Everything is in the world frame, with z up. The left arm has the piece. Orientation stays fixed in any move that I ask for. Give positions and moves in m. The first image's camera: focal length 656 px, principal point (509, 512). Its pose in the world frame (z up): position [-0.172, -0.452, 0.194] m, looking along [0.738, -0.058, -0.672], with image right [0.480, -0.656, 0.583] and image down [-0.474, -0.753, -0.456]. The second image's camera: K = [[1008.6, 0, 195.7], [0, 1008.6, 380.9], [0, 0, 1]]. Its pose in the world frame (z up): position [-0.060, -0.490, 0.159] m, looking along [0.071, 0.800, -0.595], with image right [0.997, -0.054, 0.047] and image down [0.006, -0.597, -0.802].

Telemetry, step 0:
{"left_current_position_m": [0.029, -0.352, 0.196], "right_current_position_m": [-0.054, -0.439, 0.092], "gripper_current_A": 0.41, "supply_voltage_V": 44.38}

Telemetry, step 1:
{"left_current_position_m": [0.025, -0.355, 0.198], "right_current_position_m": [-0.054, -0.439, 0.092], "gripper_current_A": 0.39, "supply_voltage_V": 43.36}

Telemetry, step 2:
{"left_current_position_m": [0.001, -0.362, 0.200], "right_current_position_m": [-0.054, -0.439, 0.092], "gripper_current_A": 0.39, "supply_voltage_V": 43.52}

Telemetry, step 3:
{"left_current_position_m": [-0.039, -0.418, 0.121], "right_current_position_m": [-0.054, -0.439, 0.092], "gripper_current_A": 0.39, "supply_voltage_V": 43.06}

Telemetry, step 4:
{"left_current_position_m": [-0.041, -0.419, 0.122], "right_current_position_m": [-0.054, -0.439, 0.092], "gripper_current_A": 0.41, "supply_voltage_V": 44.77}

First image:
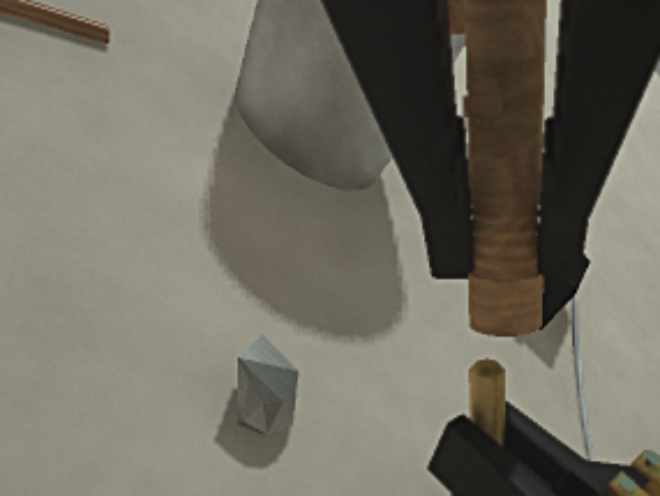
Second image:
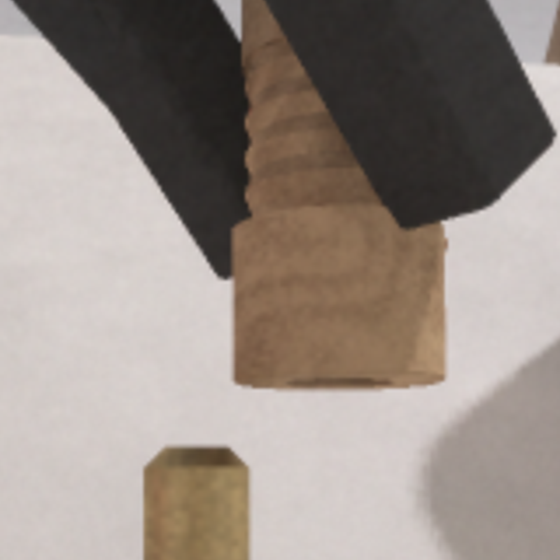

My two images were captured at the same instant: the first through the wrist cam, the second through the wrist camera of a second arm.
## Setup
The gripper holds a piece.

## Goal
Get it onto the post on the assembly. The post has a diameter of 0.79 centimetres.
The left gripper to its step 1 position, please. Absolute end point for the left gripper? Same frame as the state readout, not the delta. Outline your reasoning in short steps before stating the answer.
Now at [-0.041, -0.419, 0.122]
Move by [0.066, 0.064, 0.076]
x: -0.041 + 0.066 = 0.025
y: -0.419 + 0.064 = -0.355
z: 0.122 + 0.076 = 0.198
Answer: [0.025, -0.355, 0.198]
